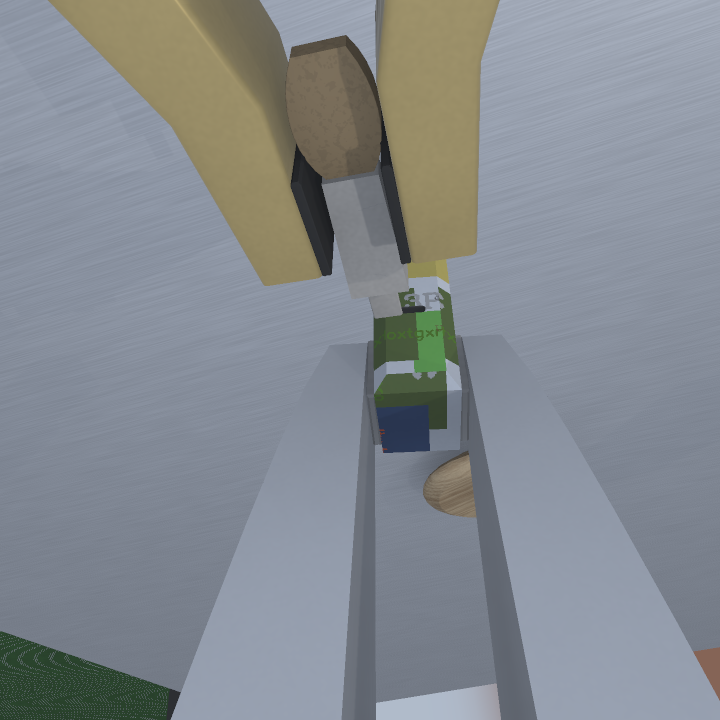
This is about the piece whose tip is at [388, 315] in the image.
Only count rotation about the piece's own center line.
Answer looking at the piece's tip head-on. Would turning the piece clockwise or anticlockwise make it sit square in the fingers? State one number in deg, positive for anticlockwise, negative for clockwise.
0
